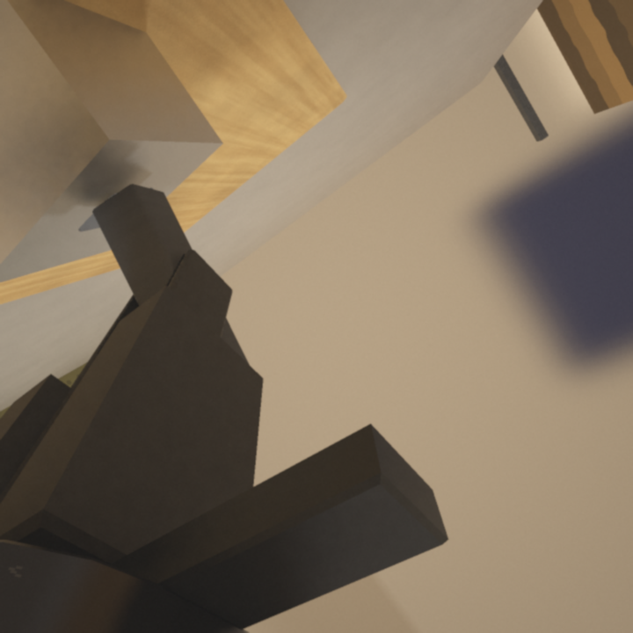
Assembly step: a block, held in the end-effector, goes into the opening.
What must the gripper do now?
Tilt the block's back end 10° right and 5° away from the camera, pivoting on its tip. Twist it 9° counterclockwise, as seen from its back end. Shift the block 4.5 mm left and 12.5 mm away from the camera. Then slide it straight in.
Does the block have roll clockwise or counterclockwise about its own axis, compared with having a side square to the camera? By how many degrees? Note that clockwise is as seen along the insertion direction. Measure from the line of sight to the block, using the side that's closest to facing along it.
counterclockwise, 30°
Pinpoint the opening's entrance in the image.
[117, 209]
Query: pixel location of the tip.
[128, 200]
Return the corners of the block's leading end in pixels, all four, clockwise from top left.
[92, 209], [131, 183], [162, 191], [126, 215]
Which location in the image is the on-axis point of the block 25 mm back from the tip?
[165, 274]
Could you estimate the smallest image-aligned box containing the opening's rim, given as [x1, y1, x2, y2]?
[73, 186, 157, 233]
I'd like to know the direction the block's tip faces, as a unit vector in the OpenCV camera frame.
[-0.44, -0.90, -0.02]
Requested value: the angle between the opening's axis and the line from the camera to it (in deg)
73°
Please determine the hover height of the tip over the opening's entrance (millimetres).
3.4 mm
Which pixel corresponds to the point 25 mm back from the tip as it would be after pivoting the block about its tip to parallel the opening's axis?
[179, 268]
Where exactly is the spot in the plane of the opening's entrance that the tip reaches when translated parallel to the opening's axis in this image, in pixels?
[121, 190]
